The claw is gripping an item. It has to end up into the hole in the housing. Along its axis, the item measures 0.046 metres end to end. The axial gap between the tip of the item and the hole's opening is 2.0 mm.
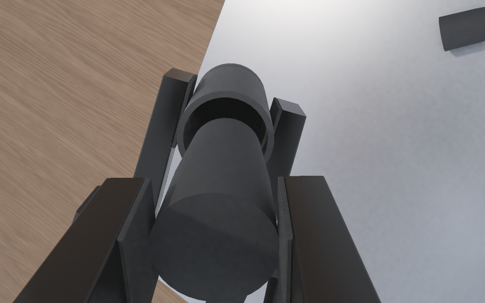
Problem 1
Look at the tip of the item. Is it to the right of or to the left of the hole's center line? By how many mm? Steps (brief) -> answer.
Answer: Leading end at [225, 150], hole at [225, 139]
Gap along the axis ≈ 2.0 mm
Pushed straight in, it lands at [226, 148]
Its miss has a component of 1.8 px right
Scale that way ≈ 3.6 px/mm
Offset = 1.8 / 3.6 = 0.5 mm
So: right, 0.5 mm
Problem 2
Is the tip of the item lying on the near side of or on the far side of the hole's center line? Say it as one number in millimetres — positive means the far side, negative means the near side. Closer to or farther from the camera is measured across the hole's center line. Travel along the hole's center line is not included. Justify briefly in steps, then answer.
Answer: Leading end at [225, 150], hole at [225, 139]
Gap along the axis ≈ 2.0 mm
Pushed straight in, it lands at [226, 148]
Its miss has a component of 9.1 px to the far side
Scale that way ≈ 3.43 px/mm
Offset = 9.1 / 3.43 = 2.7 mm
So: 2.7
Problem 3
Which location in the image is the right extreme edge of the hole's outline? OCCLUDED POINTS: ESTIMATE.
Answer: [267, 144]
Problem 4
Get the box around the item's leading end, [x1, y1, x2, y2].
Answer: [191, 118, 260, 181]
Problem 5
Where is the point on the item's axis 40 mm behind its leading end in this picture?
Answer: [216, 232]
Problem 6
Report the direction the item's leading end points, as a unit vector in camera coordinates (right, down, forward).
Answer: [0.01, -0.40, 0.91]
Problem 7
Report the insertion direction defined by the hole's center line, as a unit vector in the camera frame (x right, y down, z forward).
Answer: [0.00, -0.32, 0.95]
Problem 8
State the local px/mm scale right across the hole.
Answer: 3.6
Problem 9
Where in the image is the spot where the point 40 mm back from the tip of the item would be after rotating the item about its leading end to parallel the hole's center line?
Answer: [218, 216]
